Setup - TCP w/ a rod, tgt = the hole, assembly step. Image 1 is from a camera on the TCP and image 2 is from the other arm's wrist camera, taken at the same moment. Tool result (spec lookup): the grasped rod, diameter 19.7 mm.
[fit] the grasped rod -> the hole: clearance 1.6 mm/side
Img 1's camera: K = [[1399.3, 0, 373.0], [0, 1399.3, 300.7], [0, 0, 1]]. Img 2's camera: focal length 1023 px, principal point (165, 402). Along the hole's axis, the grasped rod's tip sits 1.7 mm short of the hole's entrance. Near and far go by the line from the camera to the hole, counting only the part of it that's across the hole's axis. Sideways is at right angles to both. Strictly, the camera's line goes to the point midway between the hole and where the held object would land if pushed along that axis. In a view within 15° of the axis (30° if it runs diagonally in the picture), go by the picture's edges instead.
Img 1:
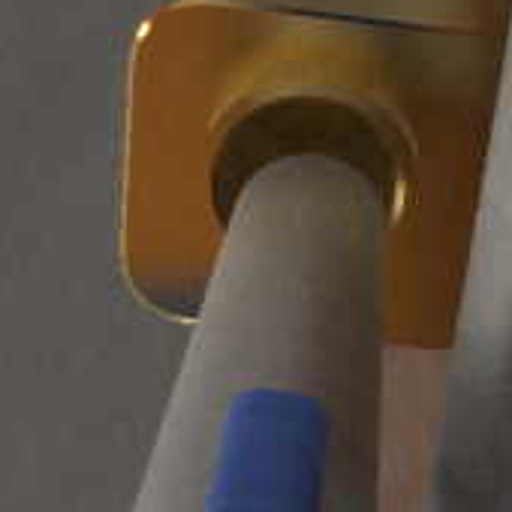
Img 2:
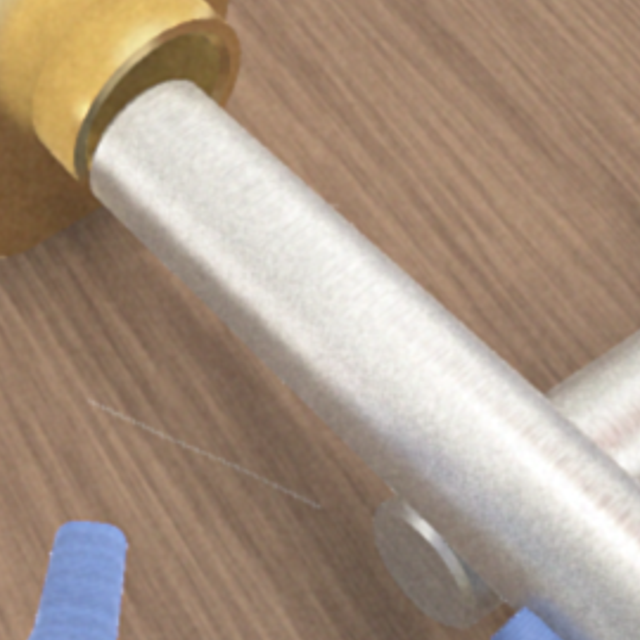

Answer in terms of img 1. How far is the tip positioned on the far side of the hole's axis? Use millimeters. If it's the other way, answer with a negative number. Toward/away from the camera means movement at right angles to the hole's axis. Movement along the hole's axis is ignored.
4
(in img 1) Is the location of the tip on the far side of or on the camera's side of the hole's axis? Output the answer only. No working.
Far side
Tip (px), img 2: (142, 138)
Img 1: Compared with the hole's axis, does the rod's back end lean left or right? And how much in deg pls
Left, 0.8 degrees
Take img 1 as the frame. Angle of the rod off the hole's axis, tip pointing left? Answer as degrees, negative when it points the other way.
-0.8
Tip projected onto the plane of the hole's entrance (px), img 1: (311, 220)
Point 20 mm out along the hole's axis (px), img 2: (255, 208)
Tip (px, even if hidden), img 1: (310, 225)
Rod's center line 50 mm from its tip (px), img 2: (413, 393)
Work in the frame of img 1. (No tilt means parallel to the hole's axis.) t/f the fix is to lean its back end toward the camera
false
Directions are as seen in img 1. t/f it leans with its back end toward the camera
true
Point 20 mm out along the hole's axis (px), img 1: (297, 252)
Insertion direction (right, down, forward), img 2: [-0.62, -0.72, 0.32]
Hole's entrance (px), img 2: (159, 112)
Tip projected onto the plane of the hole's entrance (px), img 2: (134, 131)
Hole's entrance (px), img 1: (307, 189)
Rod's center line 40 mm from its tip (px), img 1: (286, 361)
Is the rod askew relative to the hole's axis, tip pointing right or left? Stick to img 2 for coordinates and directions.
Left
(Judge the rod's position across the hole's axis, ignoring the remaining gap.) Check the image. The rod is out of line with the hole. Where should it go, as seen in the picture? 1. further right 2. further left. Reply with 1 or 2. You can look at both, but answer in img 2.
1
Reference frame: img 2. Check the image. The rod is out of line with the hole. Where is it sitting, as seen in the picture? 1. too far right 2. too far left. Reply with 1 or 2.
2
